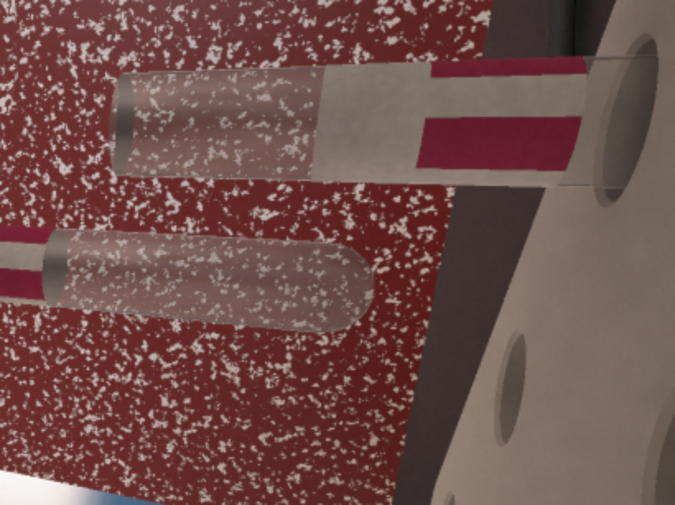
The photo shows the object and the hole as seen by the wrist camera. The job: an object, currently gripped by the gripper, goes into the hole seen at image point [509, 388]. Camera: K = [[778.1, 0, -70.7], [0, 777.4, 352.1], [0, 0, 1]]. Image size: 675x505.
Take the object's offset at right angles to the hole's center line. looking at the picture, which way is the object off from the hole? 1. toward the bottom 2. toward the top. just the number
2
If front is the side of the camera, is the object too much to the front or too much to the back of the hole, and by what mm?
Too much to the front, 7 mm.
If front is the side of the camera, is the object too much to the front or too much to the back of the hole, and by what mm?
Too much to the front, 7 mm.
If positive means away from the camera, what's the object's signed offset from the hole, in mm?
-7 mm
